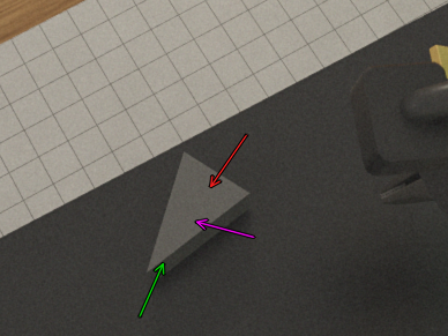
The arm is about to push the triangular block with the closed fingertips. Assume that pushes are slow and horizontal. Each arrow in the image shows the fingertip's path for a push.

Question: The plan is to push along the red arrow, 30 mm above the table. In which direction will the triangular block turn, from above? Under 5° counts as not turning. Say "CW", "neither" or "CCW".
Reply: neither
